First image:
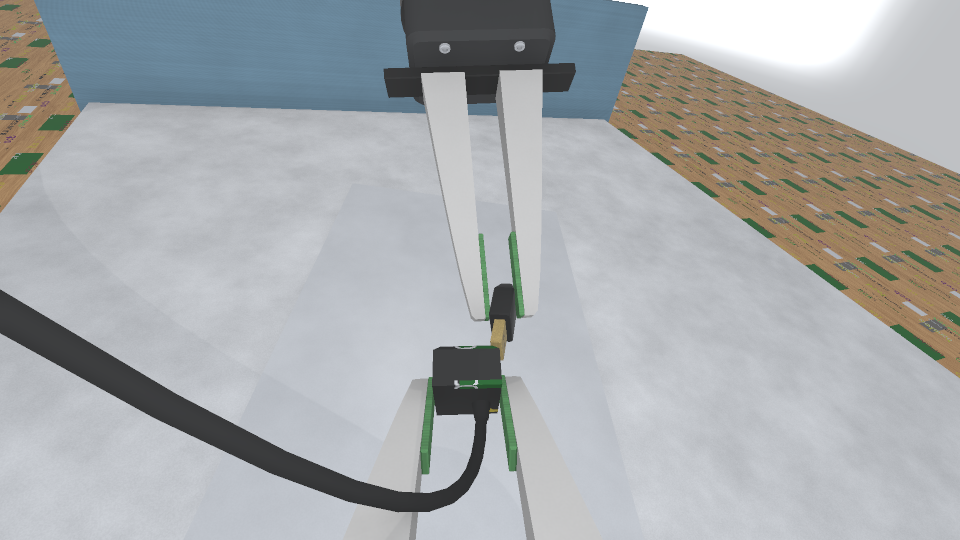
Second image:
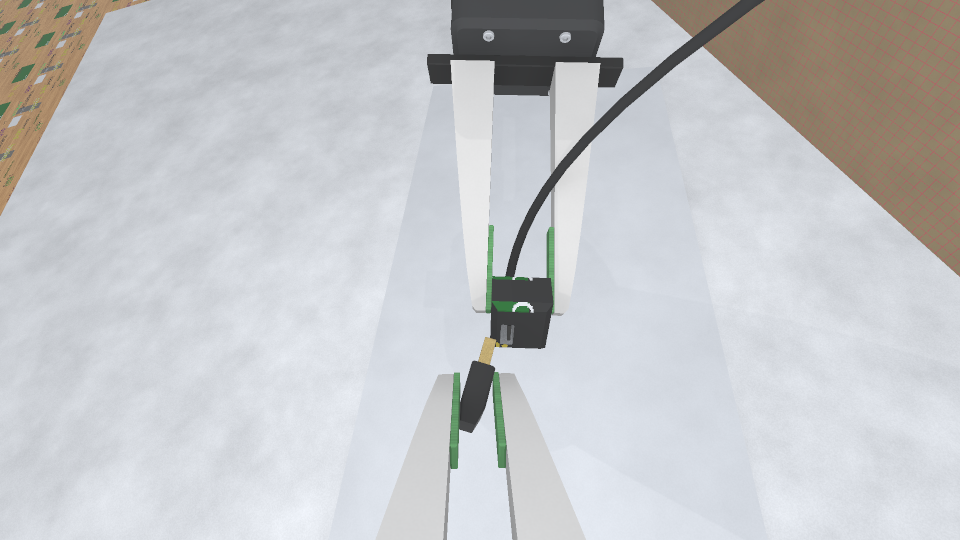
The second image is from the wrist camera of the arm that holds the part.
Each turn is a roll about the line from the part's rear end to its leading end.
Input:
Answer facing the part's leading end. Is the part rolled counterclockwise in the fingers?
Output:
yes
